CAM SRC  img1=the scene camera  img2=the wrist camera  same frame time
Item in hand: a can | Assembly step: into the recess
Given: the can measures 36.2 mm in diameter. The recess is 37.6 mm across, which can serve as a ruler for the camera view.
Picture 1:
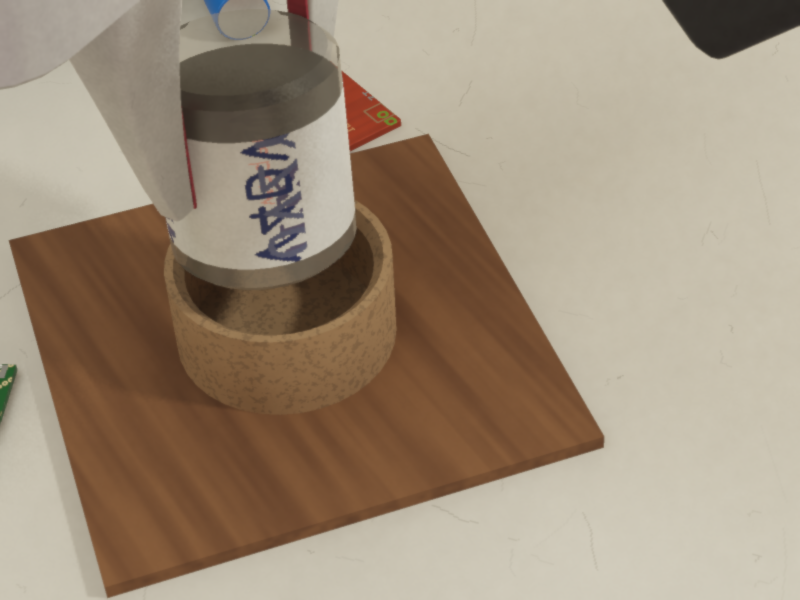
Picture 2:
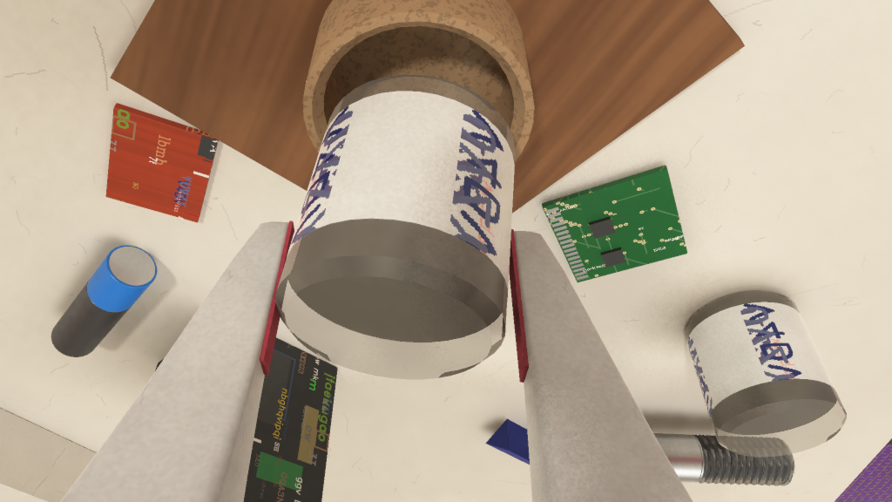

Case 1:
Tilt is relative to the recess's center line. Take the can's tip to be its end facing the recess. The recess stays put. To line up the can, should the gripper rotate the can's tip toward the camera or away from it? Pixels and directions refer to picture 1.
Rotate the tip 8° away from the camera.
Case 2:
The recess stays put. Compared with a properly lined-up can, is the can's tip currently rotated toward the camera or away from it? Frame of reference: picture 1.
The tip is rotated 8° toward the camera.
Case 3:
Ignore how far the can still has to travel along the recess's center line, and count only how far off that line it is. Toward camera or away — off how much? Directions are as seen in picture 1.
0.9 mm away from the camera.
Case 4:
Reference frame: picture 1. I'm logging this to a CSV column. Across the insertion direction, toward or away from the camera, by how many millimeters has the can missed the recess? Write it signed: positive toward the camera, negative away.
-0.9
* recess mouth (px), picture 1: (278, 259)
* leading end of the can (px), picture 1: (264, 240)
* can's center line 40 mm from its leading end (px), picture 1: (240, 59)
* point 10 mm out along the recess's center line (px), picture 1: (273, 221)
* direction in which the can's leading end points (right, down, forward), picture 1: [0.06, 0.80, 0.60]
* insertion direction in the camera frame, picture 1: [0.03, 0.70, 0.71]
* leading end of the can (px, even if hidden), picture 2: (421, 144)
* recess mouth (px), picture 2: (418, 120)
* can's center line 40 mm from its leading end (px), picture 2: (390, 323)
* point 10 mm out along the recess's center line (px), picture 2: (417, 153)
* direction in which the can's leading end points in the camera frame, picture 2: [0.11, -0.80, 0.58]
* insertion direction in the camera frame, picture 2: [0.00, -0.75, 0.66]
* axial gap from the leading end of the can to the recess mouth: 4.5 mm
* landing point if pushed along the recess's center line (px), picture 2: (422, 129)
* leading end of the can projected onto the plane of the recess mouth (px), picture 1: (266, 257)
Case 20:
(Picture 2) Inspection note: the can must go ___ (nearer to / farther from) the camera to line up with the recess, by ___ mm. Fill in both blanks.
Nearer to, 2.2 mm
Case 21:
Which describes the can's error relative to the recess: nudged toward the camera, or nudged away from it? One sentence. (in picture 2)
It's nudged away from the camera.
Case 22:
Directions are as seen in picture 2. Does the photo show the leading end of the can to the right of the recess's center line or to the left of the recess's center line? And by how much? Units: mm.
right, 0.7 mm
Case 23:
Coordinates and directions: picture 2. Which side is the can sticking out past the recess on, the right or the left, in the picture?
right
